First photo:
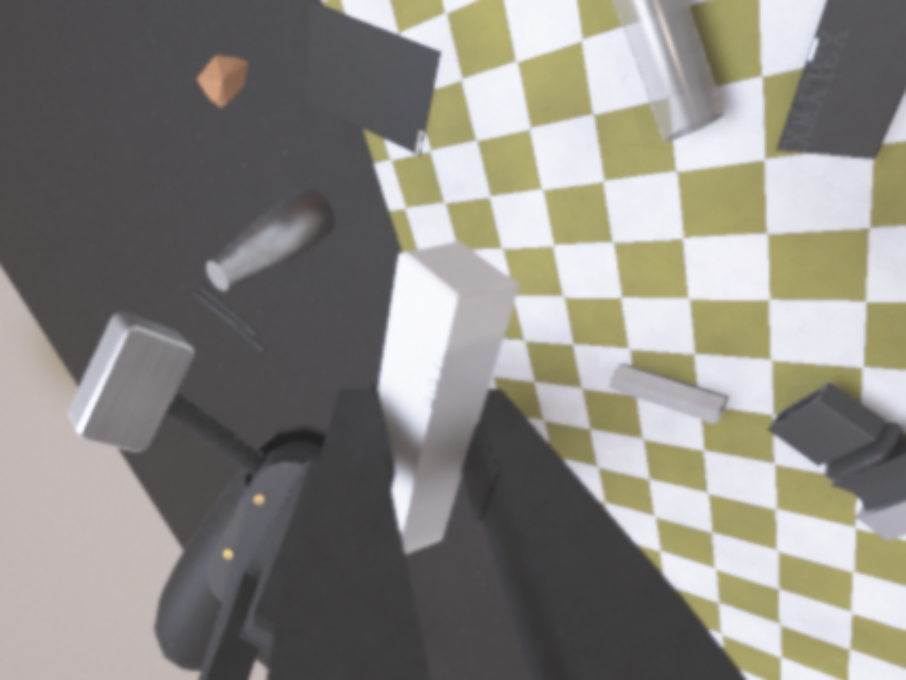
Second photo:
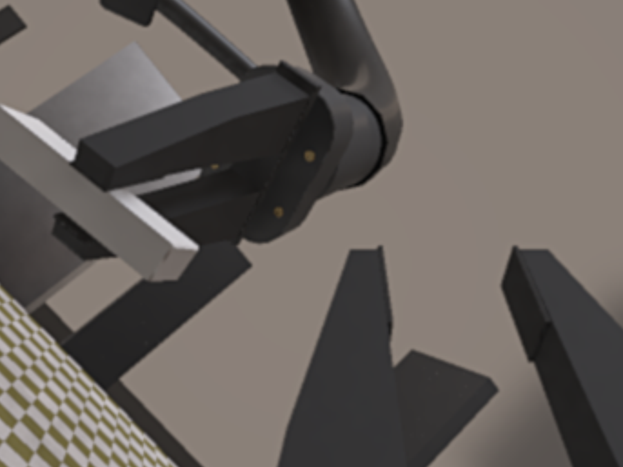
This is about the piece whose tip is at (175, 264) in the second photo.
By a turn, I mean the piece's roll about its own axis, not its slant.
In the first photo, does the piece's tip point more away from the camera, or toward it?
away
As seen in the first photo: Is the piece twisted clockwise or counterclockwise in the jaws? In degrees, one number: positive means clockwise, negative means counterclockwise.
-23
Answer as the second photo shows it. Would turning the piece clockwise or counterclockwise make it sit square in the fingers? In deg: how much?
counterclockwise, 23°
